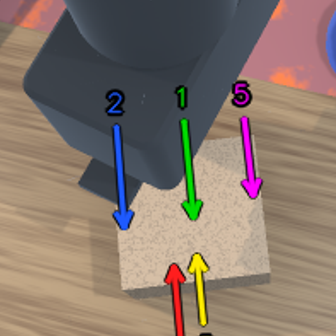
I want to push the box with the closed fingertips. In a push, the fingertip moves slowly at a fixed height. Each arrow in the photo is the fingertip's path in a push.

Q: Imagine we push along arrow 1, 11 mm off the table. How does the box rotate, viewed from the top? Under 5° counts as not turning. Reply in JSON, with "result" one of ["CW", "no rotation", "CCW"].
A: {"result": "no rotation"}
